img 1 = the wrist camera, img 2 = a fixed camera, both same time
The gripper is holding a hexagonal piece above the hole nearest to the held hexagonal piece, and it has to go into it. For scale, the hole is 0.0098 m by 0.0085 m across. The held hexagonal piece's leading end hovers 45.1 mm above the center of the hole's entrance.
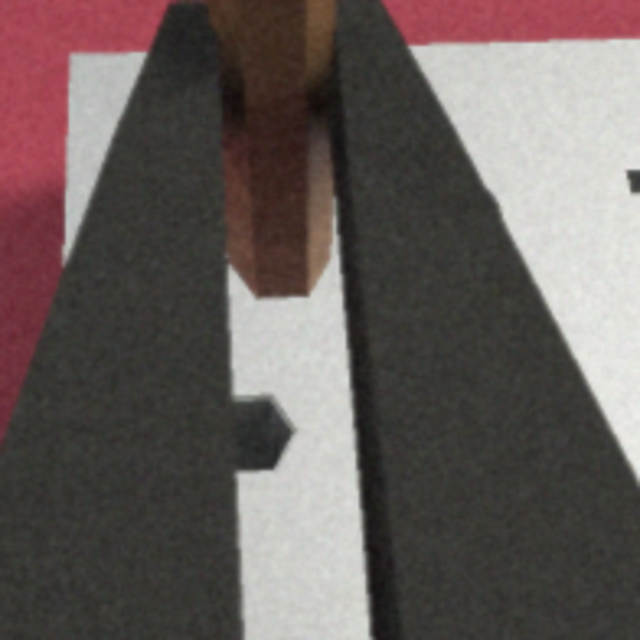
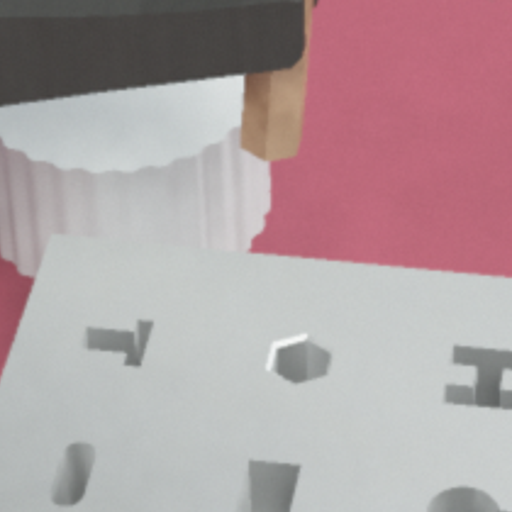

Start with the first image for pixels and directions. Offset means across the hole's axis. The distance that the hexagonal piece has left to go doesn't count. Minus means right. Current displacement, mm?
-2 mm
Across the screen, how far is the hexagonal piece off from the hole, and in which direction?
2 mm to the right
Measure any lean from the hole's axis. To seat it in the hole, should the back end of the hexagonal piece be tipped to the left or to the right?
right
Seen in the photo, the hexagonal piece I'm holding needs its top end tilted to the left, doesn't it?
No
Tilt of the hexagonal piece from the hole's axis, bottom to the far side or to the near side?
near side
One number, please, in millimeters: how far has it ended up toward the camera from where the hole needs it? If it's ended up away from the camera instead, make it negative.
+3 mm
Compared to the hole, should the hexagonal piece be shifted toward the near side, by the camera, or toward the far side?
Toward the far side, 3 mm.
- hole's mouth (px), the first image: [251, 433]
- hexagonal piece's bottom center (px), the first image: [280, 260]
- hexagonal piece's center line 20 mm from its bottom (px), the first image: [275, 122]
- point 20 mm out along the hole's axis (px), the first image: [253, 355]
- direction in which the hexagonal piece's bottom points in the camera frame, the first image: [0.04, 0.66, 0.75]
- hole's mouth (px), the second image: [300, 359]
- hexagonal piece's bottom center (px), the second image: [270, 141]
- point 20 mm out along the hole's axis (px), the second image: [297, 262]
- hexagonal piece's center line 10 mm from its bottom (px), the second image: [275, 86]
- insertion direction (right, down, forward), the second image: [-0.01, 0.79, 0.61]
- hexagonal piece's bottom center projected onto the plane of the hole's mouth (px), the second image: [280, 365]
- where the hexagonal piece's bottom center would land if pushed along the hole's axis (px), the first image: [268, 455]
